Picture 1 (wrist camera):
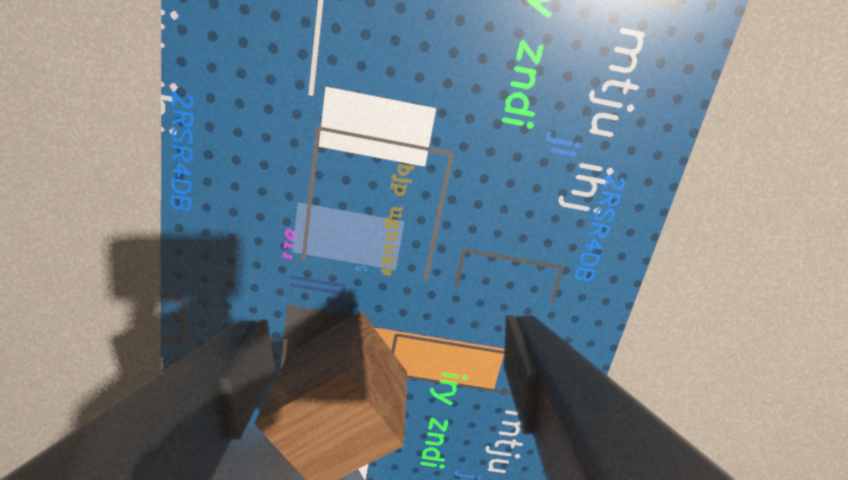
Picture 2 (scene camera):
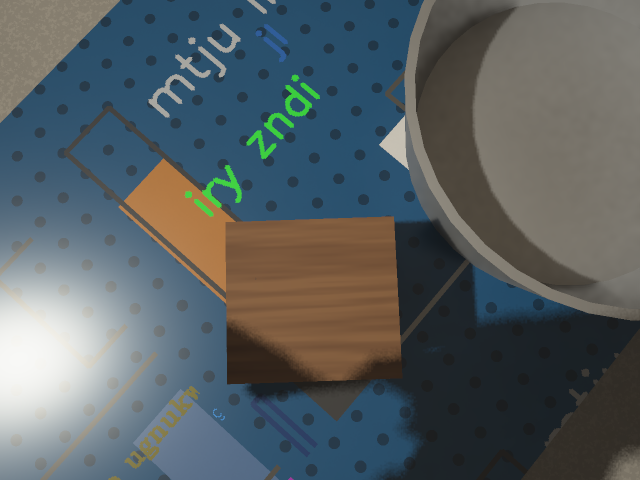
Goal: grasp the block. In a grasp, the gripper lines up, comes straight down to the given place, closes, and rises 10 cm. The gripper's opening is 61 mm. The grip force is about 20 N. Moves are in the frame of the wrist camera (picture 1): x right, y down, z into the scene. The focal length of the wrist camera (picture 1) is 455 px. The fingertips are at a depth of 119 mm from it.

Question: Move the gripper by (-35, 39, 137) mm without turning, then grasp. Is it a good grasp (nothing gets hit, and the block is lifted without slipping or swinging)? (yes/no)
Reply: no

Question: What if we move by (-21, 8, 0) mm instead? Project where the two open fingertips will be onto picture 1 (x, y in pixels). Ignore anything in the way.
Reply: (192, 375) and (424, 371)

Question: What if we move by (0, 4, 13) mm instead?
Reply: (287, 348) and (496, 344)

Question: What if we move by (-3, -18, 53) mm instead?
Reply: (311, 265) and (471, 262)

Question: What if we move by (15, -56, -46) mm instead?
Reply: (267, 64) and (645, 56)

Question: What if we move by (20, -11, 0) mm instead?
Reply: (349, 302) and (582, 298)

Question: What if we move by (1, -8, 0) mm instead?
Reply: (276, 314) and (508, 310)

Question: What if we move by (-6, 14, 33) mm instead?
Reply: (287, 365) and (469, 361)
